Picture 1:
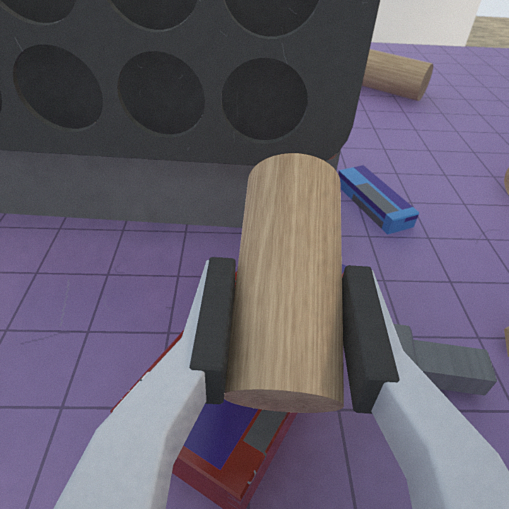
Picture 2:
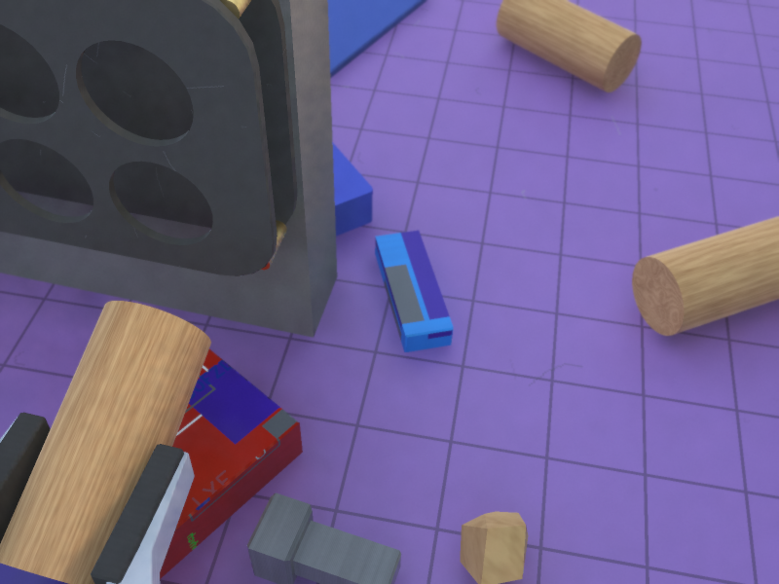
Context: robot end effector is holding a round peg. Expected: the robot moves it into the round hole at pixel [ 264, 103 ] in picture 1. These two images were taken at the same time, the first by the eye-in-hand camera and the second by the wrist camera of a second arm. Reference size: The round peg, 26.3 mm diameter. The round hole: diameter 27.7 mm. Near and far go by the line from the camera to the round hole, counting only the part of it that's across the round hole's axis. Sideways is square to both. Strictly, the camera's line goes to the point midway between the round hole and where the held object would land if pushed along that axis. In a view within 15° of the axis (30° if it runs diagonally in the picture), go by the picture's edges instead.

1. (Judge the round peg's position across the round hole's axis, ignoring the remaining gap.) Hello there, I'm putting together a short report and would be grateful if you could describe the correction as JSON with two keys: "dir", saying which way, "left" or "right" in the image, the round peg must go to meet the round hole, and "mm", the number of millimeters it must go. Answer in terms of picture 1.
{"dir": "left", "mm": 8.8}
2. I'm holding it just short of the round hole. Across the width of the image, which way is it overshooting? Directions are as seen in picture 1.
To the right.
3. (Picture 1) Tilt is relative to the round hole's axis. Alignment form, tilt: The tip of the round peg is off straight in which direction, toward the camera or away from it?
The tip is off straight by 18° toward the camera.
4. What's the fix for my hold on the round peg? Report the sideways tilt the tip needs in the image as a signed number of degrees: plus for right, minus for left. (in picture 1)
-3°
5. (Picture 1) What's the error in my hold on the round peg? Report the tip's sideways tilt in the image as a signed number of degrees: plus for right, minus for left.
3°
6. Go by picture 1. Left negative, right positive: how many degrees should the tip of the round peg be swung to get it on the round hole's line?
-3°
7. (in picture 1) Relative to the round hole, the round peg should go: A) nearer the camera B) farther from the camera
A
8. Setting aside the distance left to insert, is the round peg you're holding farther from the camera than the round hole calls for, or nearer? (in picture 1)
Farther
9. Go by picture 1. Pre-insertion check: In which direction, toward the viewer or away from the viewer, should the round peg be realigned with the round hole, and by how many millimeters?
Toward the viewer, 12.2 mm
